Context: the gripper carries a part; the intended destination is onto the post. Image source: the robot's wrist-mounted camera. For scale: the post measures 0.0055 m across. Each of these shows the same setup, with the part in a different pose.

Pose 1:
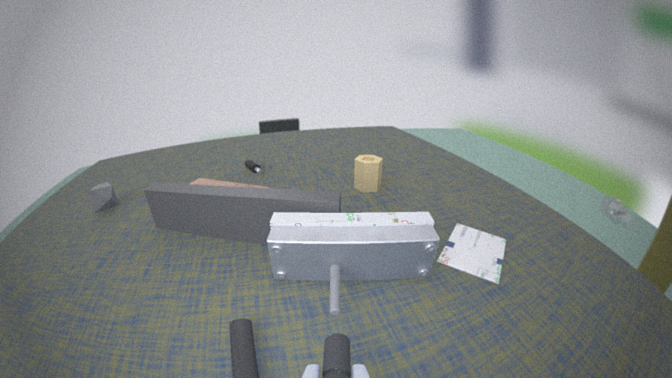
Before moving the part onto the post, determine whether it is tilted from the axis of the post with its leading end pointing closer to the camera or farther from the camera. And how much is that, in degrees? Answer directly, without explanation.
10 degrees farther

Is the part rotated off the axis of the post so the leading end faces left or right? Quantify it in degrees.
1 degree right

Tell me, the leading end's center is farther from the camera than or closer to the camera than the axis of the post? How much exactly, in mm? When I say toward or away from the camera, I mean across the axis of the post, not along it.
0 mm

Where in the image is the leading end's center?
(337, 340)

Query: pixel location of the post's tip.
(334, 312)

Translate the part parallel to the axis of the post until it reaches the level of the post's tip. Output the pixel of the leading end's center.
(337, 312)

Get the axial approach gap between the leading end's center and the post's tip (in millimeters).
17

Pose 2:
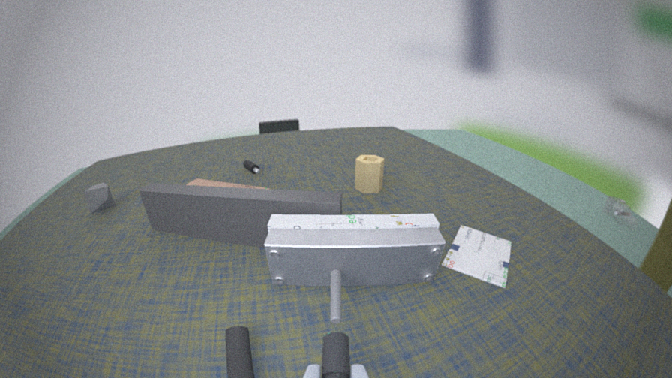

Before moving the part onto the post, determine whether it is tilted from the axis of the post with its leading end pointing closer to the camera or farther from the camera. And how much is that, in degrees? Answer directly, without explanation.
0 degrees

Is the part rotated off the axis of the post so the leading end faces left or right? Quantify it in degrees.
0 degrees

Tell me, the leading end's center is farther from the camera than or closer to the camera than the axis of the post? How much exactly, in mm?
0 mm

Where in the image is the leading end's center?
(336, 337)

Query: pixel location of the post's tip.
(335, 320)

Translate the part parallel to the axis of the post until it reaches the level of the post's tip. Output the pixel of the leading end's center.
(336, 320)

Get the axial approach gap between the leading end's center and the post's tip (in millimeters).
10

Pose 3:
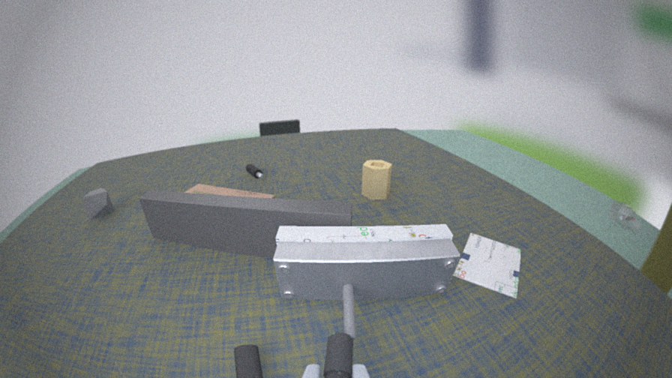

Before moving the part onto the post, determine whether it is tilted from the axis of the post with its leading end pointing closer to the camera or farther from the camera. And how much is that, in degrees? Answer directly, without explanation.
6 degrees farther

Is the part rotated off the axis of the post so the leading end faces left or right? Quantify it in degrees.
4 degrees right

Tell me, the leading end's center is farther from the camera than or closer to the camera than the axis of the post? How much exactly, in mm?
1 mm closer

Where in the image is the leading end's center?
(340, 339)

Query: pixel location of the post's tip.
(350, 339)

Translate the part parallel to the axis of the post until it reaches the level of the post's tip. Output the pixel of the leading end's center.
(340, 337)

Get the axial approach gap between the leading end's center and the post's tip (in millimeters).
1

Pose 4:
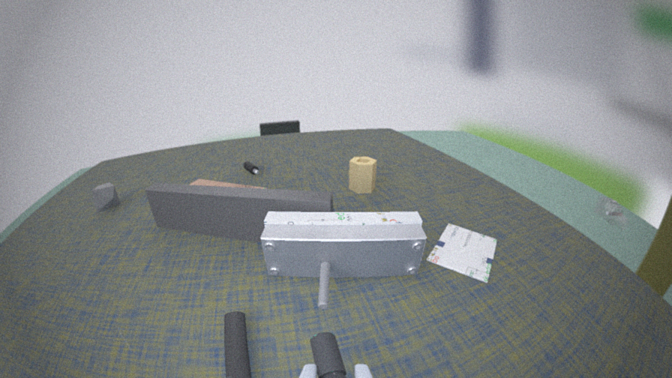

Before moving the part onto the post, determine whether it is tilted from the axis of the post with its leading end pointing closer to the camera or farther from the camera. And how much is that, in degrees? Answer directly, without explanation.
1 degree farther

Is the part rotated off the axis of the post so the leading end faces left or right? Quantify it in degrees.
14 degrees left

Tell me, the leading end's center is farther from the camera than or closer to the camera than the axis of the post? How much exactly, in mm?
5 mm closer

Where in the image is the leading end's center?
(322, 338)

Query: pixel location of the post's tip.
(323, 306)

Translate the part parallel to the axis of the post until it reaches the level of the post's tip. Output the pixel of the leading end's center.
(324, 300)

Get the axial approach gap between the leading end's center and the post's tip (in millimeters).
23

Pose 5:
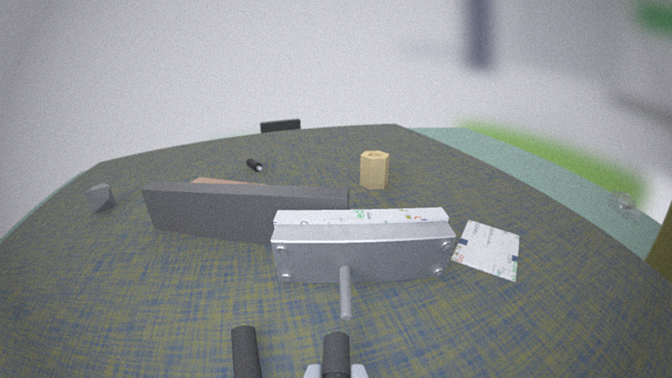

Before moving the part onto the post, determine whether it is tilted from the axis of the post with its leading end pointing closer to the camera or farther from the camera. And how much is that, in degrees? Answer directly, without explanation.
0 degrees

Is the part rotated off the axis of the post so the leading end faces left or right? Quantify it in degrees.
0 degrees

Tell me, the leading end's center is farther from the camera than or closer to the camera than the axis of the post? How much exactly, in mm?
4 mm farther

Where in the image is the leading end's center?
(336, 337)

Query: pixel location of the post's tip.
(346, 318)

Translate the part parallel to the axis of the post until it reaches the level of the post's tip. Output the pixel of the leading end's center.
(336, 323)

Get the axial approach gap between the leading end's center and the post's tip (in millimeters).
8

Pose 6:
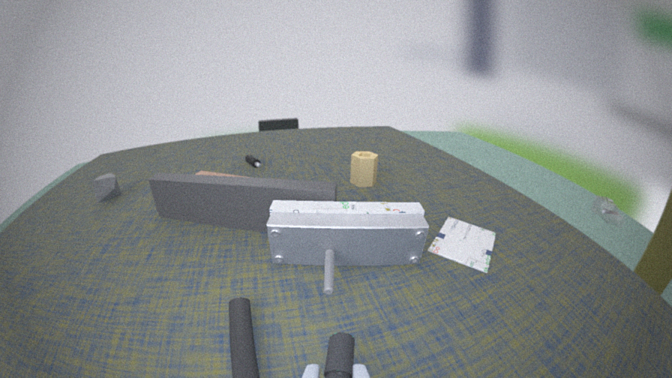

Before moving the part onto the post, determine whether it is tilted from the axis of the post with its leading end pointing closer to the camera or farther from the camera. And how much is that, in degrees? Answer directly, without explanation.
4 degrees farther

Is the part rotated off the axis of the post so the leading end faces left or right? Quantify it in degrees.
6 degrees right

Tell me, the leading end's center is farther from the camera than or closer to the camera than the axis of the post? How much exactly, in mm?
0 mm

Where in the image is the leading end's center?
(342, 339)

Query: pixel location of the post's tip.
(328, 292)

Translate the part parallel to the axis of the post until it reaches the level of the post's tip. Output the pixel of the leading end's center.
(341, 292)

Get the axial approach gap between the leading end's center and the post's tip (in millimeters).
29

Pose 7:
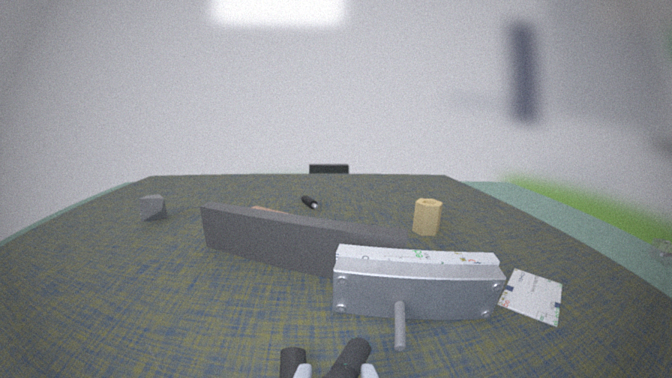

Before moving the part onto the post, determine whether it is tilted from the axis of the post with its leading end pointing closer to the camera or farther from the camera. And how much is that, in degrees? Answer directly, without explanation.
12 degrees farther

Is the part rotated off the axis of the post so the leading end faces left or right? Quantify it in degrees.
11 degrees right

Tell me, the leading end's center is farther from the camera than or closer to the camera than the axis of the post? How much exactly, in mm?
2 mm closer

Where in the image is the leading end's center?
(359, 346)

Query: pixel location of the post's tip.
(400, 348)

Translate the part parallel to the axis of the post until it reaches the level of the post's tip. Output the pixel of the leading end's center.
(360, 344)

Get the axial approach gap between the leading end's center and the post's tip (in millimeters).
2
